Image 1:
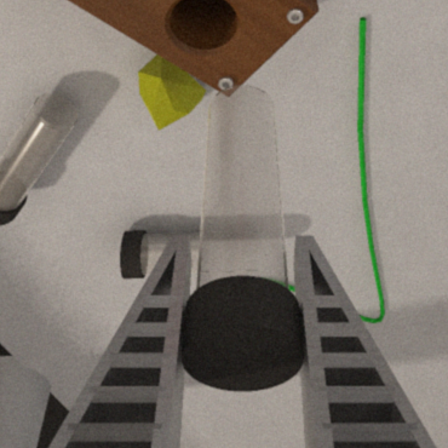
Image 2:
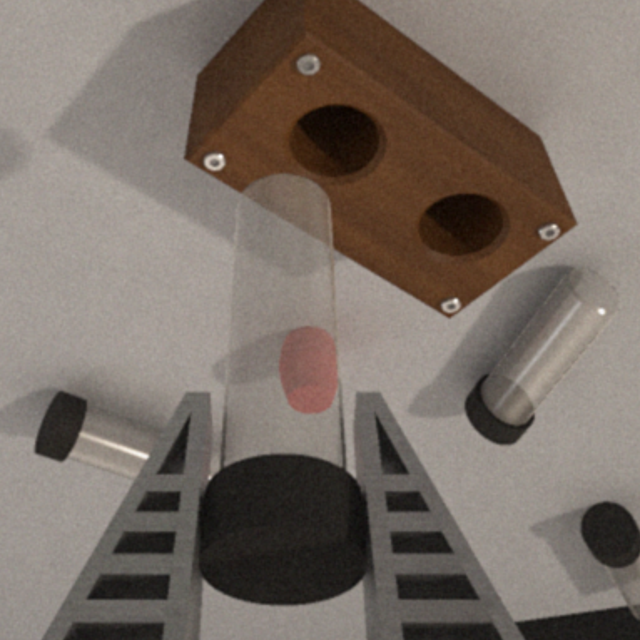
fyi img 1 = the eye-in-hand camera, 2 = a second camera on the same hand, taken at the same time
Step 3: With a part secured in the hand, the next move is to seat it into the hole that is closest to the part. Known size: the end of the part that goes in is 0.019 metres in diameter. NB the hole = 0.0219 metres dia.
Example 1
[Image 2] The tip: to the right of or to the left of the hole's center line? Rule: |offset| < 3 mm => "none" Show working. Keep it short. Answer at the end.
Tip at [283, 205], hole at [334, 145]
Gap along the axis ≈ 30.4 mm
Pushed straight in, it lands at [283, 118]
Its miss has a component of 49.8 px to the left
Scale that way ≈ 4.23 px/mm
Offset = 49.8 / 4.23 = 11.8 mm
Final answer: Left
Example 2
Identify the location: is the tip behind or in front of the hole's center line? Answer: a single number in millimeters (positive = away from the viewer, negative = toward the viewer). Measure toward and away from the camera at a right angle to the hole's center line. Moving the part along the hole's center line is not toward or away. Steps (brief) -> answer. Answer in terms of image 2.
Image 2: tip at [283, 205], hole at [334, 145]
Image 1: tip at [242, 109], hole at [203, 25]
Let g be the gap along the axis, d the offset away from image 2's camera, and s the offset to the right in image 2
s ≈ -11.8 mm
In image 2 it looks 11.3 mm out along the axis: 0.61 g + 0.79 d + 0.04 s = 11.3
In image 1 it looks 22.7 mm out along the axis: 0.57 g - 0.81 d + 0.14 s = 22.7
Solving: g = 30.5 mm, d = -8.6 mm
Final answer: -8.6
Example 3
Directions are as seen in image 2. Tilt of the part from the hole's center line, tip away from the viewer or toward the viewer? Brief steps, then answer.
If it were straight, the part would be seen about 42° from end-on
It's seen about 43° from end-on
Its back end leans 43 - 42 = 1° away from the viewer, so its tip points toward the viewer
Final answer: Toward
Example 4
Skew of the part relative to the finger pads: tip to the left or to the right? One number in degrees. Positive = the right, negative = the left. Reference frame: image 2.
0
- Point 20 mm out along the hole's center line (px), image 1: [200, 64]
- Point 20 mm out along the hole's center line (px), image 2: [339, 201]
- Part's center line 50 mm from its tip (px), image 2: [283, 429]
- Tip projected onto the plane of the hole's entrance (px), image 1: [242, 45]
